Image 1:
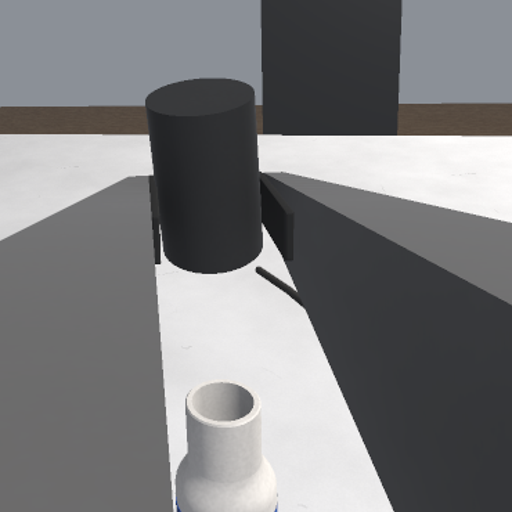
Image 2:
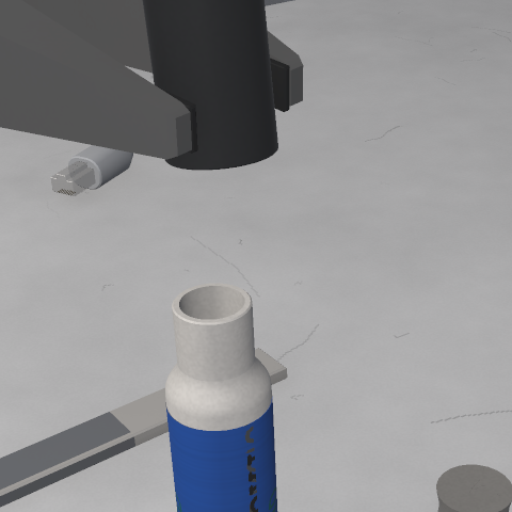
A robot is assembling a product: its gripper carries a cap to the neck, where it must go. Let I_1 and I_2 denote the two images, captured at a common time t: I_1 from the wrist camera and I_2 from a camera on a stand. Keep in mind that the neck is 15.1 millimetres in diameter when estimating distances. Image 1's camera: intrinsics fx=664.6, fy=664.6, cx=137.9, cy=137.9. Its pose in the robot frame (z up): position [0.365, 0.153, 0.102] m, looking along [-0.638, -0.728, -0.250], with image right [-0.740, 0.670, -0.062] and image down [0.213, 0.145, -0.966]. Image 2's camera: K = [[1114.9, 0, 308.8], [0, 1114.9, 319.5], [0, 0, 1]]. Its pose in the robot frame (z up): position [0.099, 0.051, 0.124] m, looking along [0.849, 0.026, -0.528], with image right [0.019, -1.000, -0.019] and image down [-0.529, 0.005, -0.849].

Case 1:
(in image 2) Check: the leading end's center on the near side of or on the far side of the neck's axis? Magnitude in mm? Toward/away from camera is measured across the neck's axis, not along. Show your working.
Image 2: leading end at [221, 154], neck at [212, 302]
Image 1: leading end at [212, 245], neck at [222, 401]
Let g be the gap along the axis, d the offset away from image 2's camera, and s the offset to the right in image 2
s ≈ 3.6 mm
In image 2 it looks 25.1 mm out along the axis: 0.86 g + 0.51 d - 0.01 s = 25.1
In image 1 it looks 28.3 mm out along the axis: 0.81 g - 0.48 d + 0.34 s = 28.3
Solving: g = 31.3 mm, d = -3.5 mm
Final answer: Near side, 3.5 mm

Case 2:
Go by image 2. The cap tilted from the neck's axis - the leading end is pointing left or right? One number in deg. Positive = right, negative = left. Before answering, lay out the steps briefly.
Leading end at [221, 154]
20 mm back along its center line: [207, 35]
If it were straight, that would be at [214, 39]
The difference has a component of 6.2 px left
At about 6.16 px/mm, that's 6.2 / 6.16 = 1.0 mm
Its rear end leans asin(1.0 / 20) = 3° that way, so its leading end points right
Final answer: +3

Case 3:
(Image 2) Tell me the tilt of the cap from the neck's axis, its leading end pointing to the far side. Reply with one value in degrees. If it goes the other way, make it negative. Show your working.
Leading end at [221, 154]
20 mm back along its center line: [207, 35]
If it were straight, that would be at [214, 39]
The difference has a component of 5.7 px to the far side
At about 1.91 px/mm, that's 5.7 / 1.91 = 3.0 mm
Its rear end leans asin(3.0 / 20) = 9° that way, so its leading end points to the near side
Final answer: -9

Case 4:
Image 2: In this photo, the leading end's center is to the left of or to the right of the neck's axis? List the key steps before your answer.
Leading end at [221, 154], neck at [212, 302]
Gap along the axis ≈ 31.4 mm
Pushed straight on, it lands at [232, 311]
Its miss has a component of 19.4 px right
Scale that way ≈ 5.36 px/mm
Offset = 19.4 / 5.36 = 3.6 mm
Final answer: Right
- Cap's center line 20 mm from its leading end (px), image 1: [204, 153]
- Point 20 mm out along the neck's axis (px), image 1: [219, 311]
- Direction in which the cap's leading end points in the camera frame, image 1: [0.12, 0.91, 0.39]
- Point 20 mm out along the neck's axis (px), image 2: [204, 206]
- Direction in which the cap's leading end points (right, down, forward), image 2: [0.08, 0.91, 0.40]
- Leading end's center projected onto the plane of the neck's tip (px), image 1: [218, 385]
